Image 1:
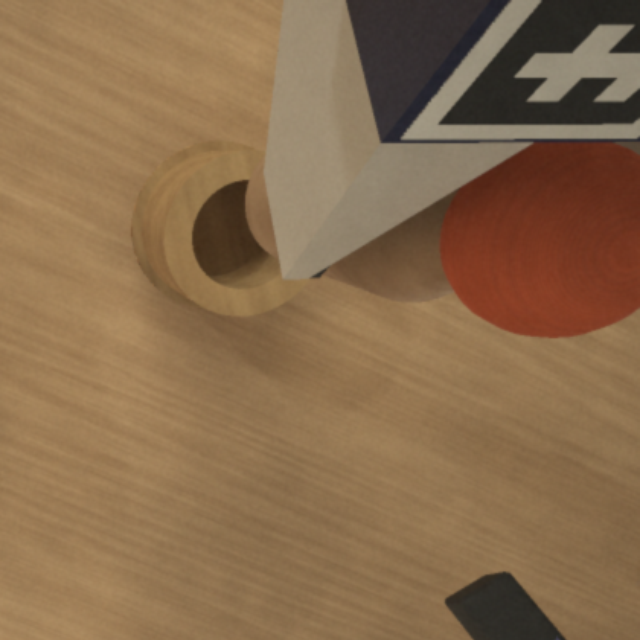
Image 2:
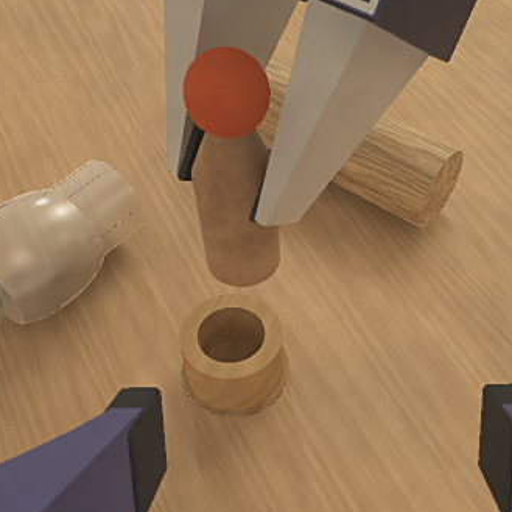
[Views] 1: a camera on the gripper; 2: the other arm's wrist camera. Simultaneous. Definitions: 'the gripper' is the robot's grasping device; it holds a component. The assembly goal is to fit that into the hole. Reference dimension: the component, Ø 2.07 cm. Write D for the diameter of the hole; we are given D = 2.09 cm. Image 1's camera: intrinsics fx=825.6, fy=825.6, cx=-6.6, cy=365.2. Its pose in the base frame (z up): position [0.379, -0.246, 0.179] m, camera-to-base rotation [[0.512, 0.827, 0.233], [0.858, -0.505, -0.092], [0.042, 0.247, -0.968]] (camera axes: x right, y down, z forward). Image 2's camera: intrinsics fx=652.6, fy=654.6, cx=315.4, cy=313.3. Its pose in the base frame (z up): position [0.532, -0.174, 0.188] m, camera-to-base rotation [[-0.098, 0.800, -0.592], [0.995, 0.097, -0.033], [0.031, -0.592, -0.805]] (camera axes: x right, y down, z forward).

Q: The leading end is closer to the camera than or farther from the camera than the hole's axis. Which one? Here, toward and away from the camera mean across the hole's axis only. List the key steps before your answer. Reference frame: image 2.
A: Image 2: leading end at (243, 258), hole at (231, 334)
Image 1: leading end at (308, 198), hole at (245, 235)
Let g be the gap along the axis, d the offset away from image 2's camera, and s the offset to the right in image 2
s ≈ 5.9 mm
In image 2 it looks 20.5 mm out along the axis: 0.57 g + 0.82 d - 0.02 s = 20.5
In image 1 it looks 7.3 mm out along the axis: 0.34 g - 0.82 d + 0.46 s = 7.3
Solving: g = 27.7 mm, d = 5.9 mm
=> farther
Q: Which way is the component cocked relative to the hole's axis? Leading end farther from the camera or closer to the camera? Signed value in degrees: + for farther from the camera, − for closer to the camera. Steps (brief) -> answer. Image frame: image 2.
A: Leading end at (243, 258)
50 mm back along its center line: (228, 110)
If it were straight, that would be at (230, 108)
The difference has a component of 2.6 px closer to the camera
At about 2.85 px/mm, that's 2.6 / 2.85 = 0.9 mm
Its rear end leans asin(0.9 / 50) = 1° that way, so its leading end points farther from the camera
=> +1
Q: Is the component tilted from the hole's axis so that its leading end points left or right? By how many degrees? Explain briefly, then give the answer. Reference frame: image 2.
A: Leading end at (243, 258)
50 mm back along its center line: (228, 110)
If it were straight, that would be at (230, 108)
The difference has a component of 1.8 px left
At about 4.59 px/mm, that's 1.8 / 4.59 = 0.4 mm
Its rear end leans asin(0.4 / 50) = 0° that way
=> 0°
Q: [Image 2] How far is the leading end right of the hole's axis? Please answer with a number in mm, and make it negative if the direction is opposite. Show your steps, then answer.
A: Leading end at (243, 258), hole at (231, 334)
Gap along the axis ≈ 27.6 mm
Pushed straight in, it lands at (248, 316)
Its miss has a component of 19.1 px right
Scale that way ≈ 3.23 px/mm
Offset = 19.1 / 3.23 = 5.9 mm
=> +5.9
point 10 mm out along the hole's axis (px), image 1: (264, 240)
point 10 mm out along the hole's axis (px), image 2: (228, 315)
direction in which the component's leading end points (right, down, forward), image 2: [-0.03, 0.58, 0.82]
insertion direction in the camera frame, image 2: [-0.03, 0.59, 0.81]
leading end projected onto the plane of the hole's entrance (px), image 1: (248, 190)
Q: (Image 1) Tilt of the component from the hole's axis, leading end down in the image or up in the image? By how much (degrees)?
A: 1° up
